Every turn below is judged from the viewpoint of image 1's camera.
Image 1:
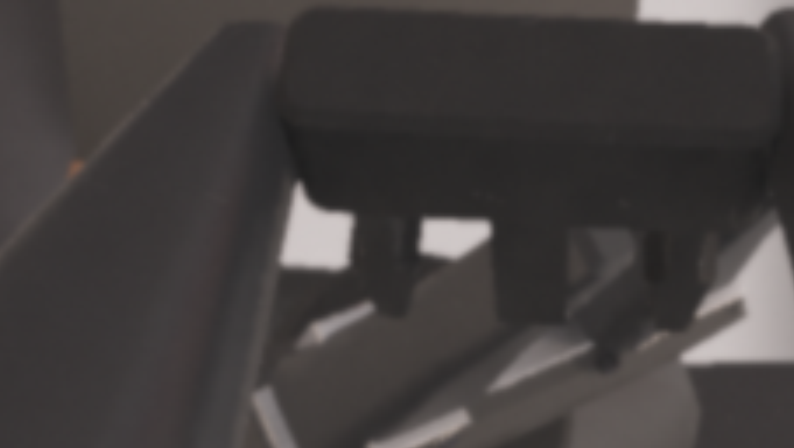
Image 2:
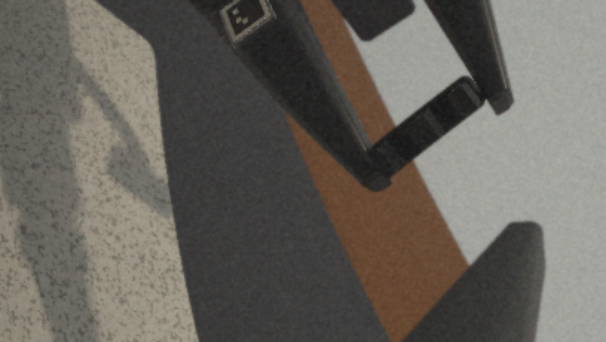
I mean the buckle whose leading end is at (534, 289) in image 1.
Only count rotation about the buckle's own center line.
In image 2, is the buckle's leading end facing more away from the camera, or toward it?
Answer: Toward

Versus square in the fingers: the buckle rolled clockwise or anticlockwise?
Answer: Clockwise
